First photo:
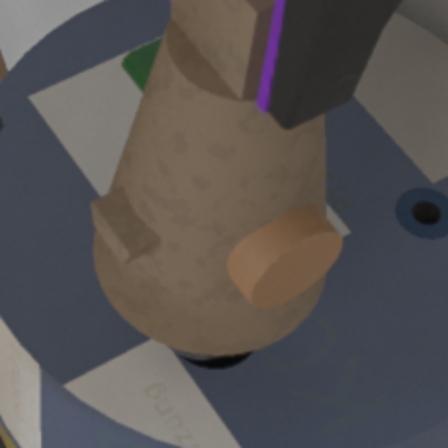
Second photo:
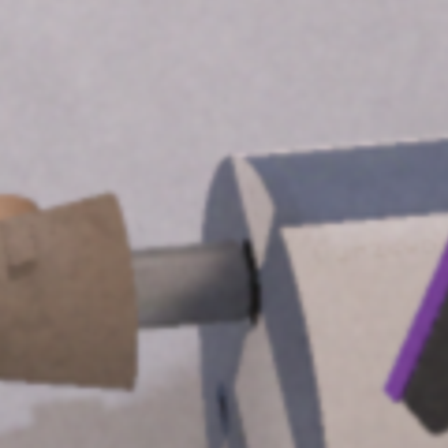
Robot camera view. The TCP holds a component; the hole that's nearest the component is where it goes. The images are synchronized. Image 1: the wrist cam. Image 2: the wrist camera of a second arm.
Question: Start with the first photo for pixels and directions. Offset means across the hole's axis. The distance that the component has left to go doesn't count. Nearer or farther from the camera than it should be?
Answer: nearer
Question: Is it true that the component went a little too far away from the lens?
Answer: No
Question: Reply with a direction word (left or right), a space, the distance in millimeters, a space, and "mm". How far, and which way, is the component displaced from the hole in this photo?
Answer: left 2.0 mm
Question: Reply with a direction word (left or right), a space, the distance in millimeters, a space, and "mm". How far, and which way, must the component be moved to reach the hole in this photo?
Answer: right 2.0 mm
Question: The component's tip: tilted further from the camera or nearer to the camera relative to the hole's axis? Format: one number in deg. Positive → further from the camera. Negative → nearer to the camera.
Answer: 0
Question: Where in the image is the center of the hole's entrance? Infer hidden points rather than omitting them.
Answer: (212, 326)
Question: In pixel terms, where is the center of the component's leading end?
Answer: (198, 321)
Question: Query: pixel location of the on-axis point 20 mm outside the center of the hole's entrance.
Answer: (227, 246)
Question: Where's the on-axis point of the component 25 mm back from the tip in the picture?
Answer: (215, 217)
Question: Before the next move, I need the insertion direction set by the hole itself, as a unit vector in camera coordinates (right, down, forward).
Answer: [0.00, 0.59, 0.81]
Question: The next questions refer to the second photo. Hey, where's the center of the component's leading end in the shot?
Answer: (240, 280)
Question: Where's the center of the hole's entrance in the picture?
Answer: (250, 282)
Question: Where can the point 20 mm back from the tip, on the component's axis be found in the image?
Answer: (103, 292)
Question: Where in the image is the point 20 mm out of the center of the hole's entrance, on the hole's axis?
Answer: (115, 294)
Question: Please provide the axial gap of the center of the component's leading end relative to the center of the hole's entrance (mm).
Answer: 1.9 mm
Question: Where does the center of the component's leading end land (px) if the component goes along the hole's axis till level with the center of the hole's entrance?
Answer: (253, 279)
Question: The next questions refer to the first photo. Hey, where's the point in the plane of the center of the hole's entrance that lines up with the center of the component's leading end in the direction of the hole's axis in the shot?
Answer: (196, 328)
